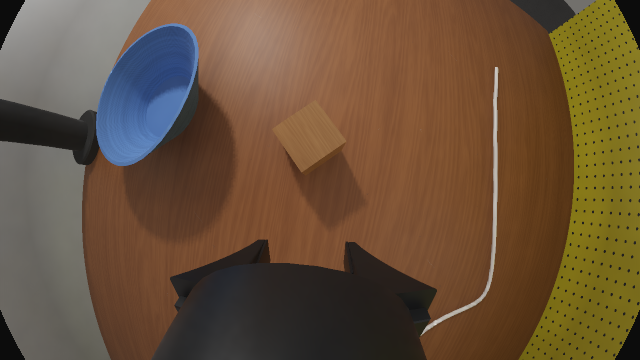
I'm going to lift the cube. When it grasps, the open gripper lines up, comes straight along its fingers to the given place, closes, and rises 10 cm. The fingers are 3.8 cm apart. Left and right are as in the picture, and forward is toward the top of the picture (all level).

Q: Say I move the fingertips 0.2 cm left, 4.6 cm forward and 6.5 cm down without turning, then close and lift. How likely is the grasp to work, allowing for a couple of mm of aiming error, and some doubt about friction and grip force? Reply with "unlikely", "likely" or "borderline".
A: unlikely

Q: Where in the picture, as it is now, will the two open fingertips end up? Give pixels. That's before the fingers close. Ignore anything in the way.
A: (285, 170) and (333, 171)

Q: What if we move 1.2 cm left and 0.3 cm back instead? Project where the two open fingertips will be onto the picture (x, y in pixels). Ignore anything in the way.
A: (247, 253) and (320, 257)

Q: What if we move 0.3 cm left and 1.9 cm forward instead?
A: (262, 212) and (338, 214)

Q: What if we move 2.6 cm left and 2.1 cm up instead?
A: (204, 258) and (286, 267)

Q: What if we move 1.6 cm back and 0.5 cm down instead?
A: (272, 275) and (342, 277)
